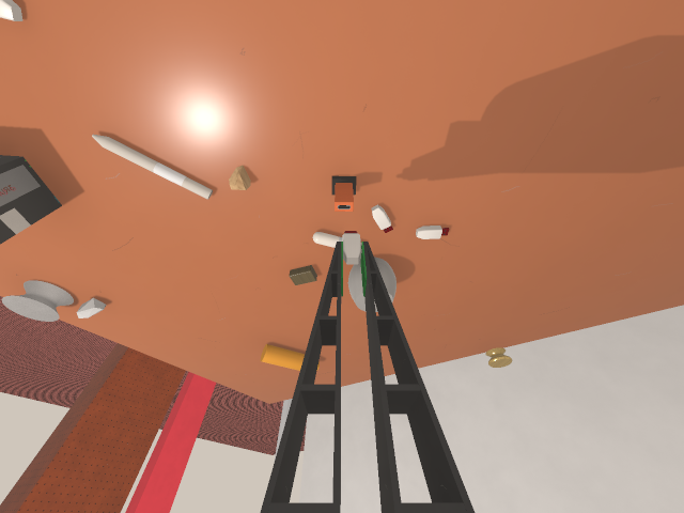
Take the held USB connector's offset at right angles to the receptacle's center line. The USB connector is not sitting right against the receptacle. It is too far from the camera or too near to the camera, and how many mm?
Too far from the camera, by 3.8 mm.
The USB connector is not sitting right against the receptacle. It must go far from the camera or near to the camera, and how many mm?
Near to the camera, by 3.8 mm.
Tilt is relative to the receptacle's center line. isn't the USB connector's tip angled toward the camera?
no
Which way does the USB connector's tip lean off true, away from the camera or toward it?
Away
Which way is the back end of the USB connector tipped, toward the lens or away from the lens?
Toward the lens
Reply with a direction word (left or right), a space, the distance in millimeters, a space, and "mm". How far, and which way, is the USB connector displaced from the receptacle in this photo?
right 4.0 mm
